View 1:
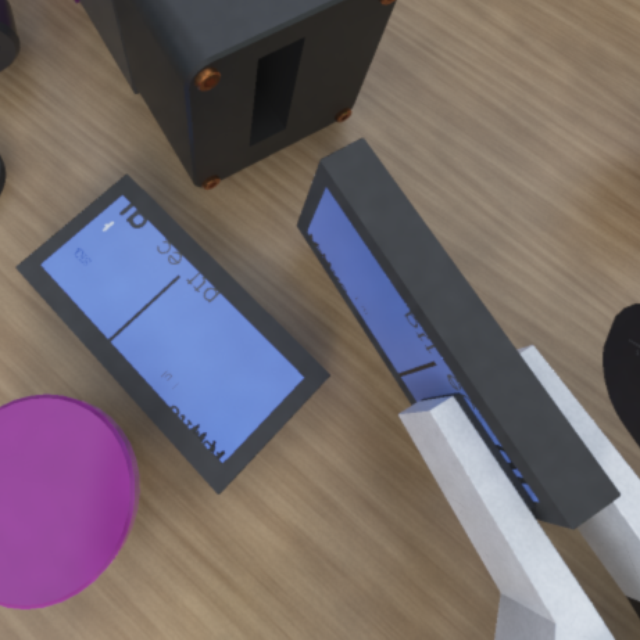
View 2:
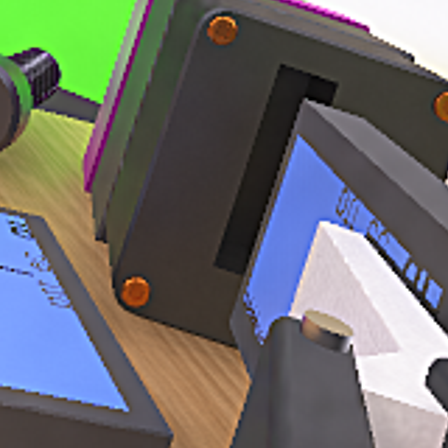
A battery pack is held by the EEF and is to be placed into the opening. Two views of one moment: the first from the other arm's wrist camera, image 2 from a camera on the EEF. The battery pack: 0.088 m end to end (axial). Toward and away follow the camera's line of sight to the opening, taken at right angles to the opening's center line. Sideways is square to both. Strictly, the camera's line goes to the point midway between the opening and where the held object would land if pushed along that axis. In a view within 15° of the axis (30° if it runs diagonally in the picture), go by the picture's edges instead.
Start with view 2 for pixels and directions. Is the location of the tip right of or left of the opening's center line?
left
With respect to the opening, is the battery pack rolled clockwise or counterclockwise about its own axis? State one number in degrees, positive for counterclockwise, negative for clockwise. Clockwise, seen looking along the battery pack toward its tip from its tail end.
0
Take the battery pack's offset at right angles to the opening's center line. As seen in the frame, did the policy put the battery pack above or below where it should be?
Below
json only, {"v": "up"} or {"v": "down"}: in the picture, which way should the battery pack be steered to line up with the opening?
{"v": "up"}
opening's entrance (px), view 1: (273, 98)
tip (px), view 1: (324, 186)
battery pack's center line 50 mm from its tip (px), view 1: (435, 350)
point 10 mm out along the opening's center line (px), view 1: (292, 126)
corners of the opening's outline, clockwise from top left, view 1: (258, 59), (305, 36), (285, 128), (249, 147)
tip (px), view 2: (296, 220)
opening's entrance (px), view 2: (276, 174)
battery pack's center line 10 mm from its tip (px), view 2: (307, 236)
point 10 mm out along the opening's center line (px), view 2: (285, 187)
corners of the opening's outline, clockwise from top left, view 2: (280, 63), (338, 83), (272, 285), (212, 266)
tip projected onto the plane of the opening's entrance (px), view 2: (267, 178)
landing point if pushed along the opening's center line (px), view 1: (269, 103)
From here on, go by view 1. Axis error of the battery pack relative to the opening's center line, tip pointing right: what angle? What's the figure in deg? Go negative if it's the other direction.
0
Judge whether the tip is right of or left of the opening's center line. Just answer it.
left
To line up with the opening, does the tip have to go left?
no
